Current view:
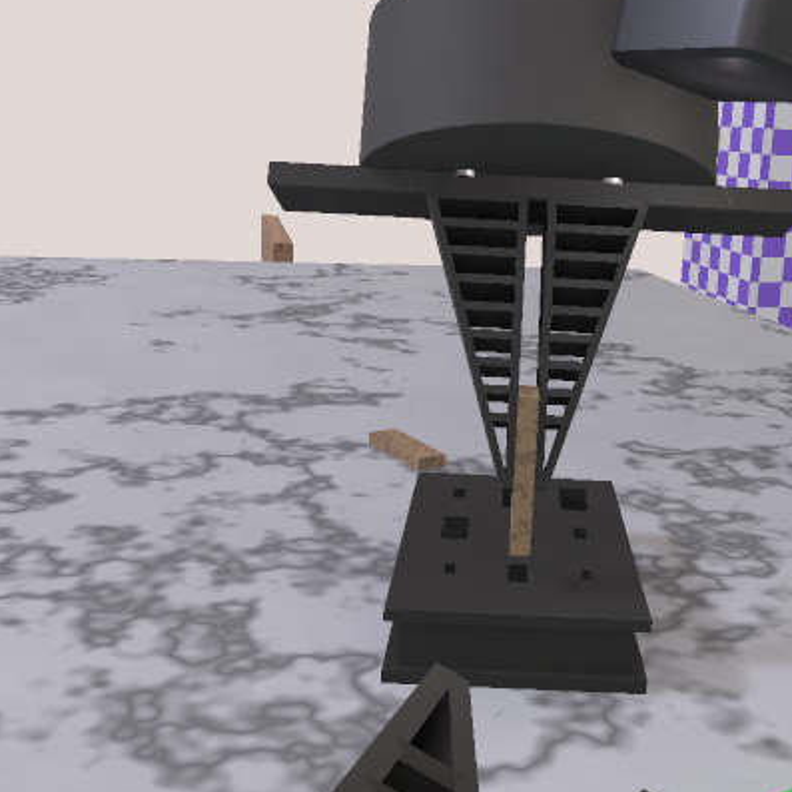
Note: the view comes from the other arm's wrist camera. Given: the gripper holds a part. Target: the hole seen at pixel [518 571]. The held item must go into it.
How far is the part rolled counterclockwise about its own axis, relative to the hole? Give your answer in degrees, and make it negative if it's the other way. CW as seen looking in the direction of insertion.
0
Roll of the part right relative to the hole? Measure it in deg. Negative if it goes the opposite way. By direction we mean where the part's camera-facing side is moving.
0
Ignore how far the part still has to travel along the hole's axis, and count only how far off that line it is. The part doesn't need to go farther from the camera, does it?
Yes, it does.
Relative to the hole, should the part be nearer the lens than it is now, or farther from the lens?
Farther
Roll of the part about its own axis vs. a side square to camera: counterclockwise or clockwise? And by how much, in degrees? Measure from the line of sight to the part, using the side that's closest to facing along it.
counterclockwise, 2°
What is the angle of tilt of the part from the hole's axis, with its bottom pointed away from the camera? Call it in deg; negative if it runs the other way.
0
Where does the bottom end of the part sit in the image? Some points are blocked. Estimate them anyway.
[519, 546]
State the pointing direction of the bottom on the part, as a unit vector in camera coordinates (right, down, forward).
[-0.06, 0.98, 0.19]
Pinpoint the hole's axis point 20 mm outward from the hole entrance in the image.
[523, 491]
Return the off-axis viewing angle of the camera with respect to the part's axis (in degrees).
69°
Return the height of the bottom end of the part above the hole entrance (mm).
9.1 mm
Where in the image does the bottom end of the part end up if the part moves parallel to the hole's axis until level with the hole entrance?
[517, 583]
